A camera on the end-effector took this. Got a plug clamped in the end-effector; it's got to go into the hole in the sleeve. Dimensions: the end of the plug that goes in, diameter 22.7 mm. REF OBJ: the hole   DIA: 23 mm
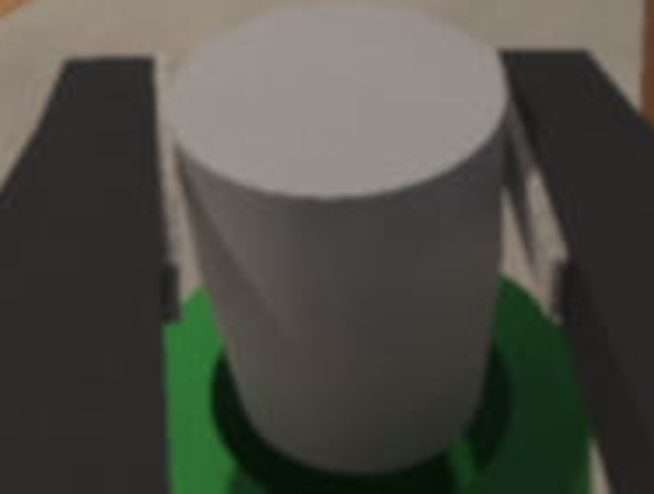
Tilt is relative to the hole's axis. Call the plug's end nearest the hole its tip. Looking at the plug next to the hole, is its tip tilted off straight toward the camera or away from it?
Its tip is tilted off toward the camera.
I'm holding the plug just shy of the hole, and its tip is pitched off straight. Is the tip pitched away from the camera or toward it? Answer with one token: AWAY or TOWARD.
TOWARD
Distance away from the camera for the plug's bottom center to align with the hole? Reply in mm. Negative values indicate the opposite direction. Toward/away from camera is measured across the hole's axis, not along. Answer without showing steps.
0.0
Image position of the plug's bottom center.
(359, 380)
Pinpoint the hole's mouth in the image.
(358, 388)
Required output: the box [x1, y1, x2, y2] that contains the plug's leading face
[241, 299, 480, 473]
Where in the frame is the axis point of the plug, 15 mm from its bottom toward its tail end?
(344, 215)
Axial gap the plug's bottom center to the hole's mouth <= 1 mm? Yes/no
yes
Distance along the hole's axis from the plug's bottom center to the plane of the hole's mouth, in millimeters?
0.8 mm
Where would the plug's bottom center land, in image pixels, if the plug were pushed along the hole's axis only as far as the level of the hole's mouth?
(360, 388)
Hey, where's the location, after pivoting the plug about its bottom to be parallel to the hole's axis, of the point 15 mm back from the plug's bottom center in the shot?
(347, 224)
